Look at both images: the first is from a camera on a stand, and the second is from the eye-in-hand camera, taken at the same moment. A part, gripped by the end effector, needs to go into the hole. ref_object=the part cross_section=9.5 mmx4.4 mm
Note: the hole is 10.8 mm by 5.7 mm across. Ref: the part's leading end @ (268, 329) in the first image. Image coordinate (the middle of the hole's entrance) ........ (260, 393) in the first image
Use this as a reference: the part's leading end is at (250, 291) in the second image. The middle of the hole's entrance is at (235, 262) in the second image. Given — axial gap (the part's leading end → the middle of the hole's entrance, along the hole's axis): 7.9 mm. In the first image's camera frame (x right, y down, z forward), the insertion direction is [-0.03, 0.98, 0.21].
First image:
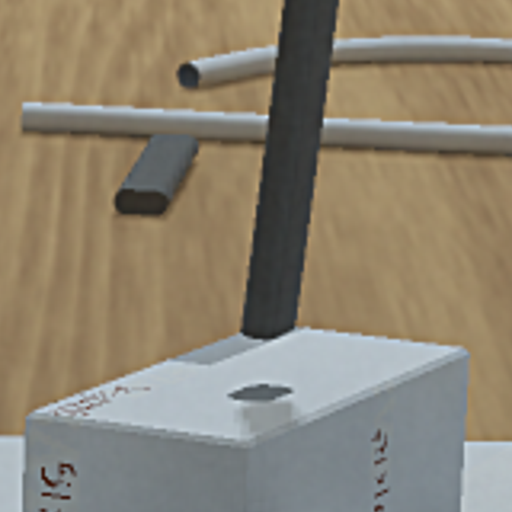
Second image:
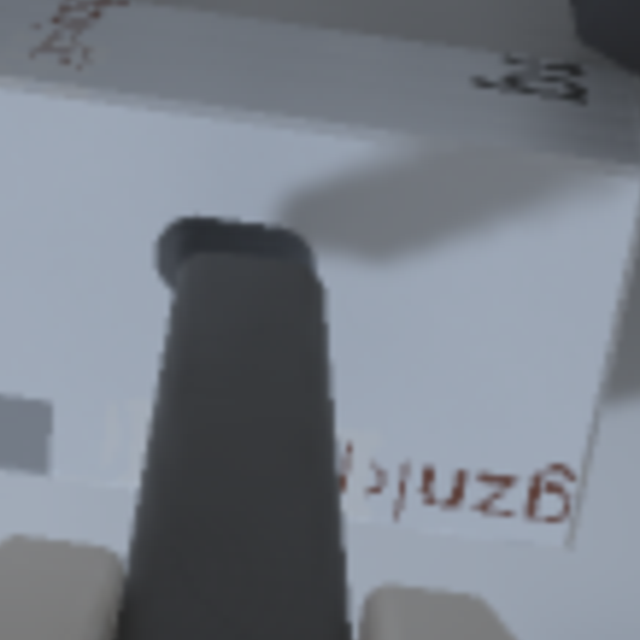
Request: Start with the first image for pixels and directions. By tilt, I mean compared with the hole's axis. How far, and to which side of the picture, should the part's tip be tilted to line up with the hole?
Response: 4.5° to the right

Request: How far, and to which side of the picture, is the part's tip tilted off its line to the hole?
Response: 4.5° to the left

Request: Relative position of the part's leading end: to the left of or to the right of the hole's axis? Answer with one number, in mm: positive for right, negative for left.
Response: 0.5

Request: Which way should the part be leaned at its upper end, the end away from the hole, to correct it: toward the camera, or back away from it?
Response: Back away from it

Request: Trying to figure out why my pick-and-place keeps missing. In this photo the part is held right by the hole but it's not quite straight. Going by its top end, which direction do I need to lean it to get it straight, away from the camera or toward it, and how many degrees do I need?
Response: Away from the camera, 5.4°

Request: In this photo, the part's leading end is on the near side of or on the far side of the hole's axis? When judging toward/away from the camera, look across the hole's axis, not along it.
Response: Near side

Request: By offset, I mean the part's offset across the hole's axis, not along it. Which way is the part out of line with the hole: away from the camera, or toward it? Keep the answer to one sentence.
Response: It is out of line toward the camera.

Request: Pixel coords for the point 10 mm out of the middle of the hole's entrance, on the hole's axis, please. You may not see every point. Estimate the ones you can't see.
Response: (264, 309)

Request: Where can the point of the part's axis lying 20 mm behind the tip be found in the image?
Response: (289, 164)

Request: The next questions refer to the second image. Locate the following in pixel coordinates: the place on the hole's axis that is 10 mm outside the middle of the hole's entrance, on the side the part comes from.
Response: (221, 316)

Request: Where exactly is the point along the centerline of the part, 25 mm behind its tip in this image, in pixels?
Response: (244, 410)

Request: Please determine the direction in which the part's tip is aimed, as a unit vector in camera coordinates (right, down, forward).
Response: [0.01, -0.42, 0.91]

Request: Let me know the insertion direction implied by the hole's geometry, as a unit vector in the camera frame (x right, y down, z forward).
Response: [0.07, -0.51, 0.86]

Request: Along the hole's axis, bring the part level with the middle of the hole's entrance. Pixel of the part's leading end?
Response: (259, 249)

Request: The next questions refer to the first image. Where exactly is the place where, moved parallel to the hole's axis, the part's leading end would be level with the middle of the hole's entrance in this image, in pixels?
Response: (264, 396)
